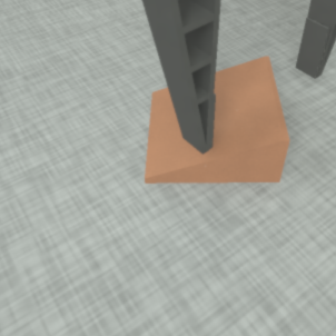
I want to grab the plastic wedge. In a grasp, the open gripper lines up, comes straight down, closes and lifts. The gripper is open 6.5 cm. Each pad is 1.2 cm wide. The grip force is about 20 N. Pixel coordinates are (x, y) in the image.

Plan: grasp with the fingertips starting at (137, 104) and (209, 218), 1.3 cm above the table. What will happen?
The fingers miss it, and close on air.
